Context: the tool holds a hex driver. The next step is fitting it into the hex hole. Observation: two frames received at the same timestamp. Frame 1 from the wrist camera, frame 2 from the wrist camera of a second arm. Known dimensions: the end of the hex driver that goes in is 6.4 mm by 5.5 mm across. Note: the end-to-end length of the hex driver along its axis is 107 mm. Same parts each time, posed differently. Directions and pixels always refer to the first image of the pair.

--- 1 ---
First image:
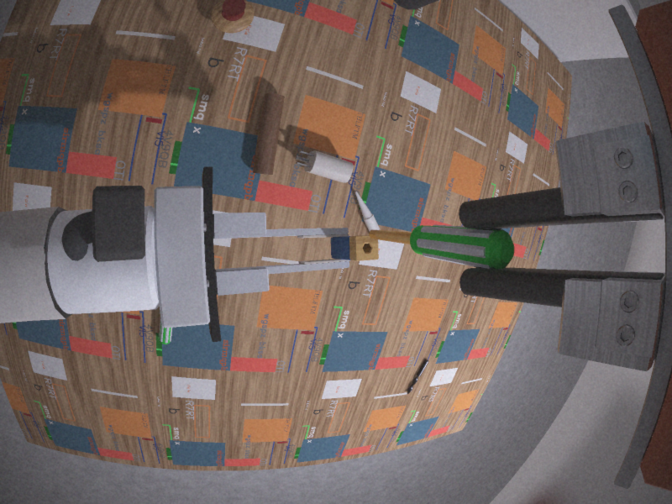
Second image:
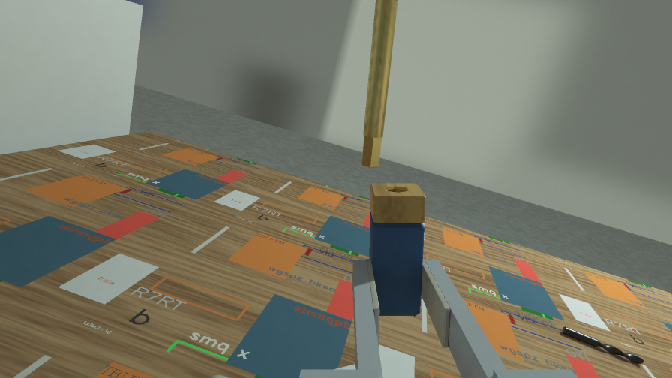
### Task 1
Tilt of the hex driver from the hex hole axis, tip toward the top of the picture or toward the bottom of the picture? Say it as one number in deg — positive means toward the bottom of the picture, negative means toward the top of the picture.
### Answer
-5
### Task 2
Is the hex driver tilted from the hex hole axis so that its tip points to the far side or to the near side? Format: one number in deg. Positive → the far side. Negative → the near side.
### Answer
4
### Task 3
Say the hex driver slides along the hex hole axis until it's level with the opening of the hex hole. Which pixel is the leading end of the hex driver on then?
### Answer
[366, 234]

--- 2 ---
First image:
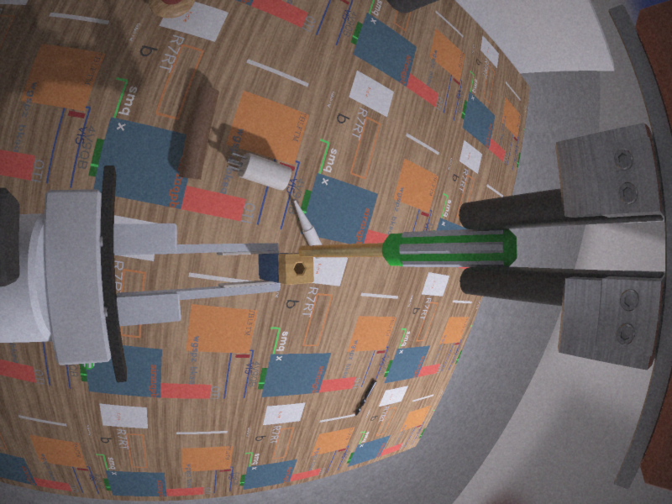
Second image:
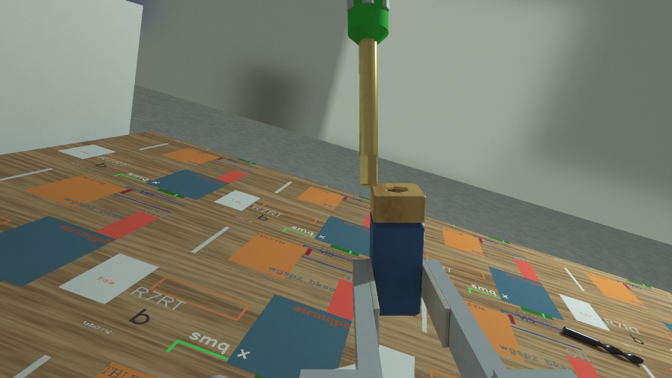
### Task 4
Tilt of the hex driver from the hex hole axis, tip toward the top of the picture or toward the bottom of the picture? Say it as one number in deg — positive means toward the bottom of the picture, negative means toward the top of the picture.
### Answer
1
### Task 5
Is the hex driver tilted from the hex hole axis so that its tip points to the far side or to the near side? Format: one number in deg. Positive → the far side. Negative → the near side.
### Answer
-20
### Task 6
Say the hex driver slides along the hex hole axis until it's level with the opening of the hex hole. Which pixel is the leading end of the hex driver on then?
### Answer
[300, 251]

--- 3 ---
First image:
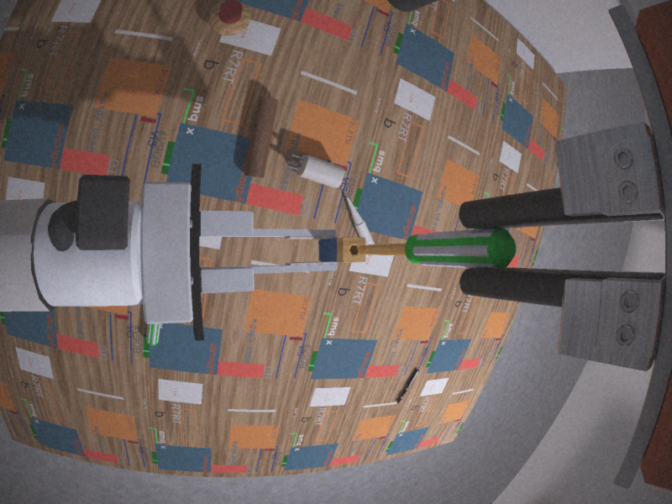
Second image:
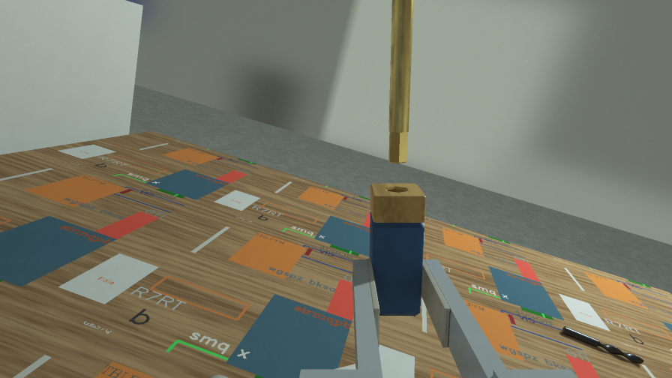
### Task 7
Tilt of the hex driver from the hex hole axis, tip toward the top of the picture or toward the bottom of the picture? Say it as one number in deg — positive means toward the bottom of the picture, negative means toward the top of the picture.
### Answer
0
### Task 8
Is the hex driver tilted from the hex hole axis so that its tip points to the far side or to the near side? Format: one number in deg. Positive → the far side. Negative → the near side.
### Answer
0
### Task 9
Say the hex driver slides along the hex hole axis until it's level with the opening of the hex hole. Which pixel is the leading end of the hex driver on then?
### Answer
[354, 249]

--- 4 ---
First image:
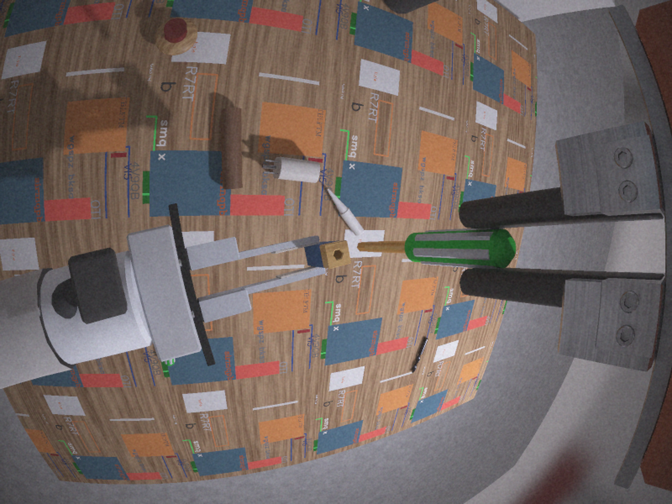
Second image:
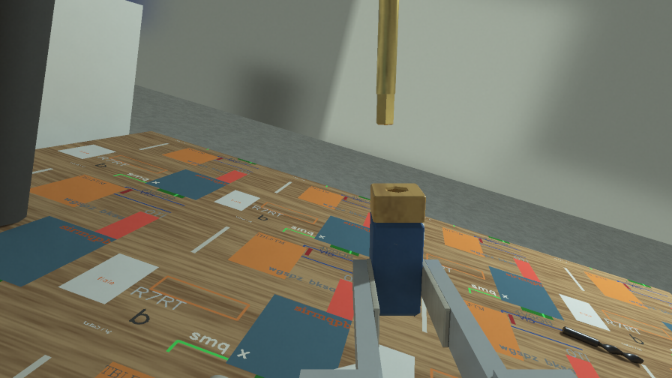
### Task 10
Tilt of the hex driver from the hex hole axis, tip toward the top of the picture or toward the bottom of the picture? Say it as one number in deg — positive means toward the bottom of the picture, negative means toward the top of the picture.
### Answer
-1
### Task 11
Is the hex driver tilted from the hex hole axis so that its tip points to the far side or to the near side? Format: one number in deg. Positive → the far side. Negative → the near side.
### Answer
0
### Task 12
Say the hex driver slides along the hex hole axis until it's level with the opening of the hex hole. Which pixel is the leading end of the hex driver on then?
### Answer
[345, 246]
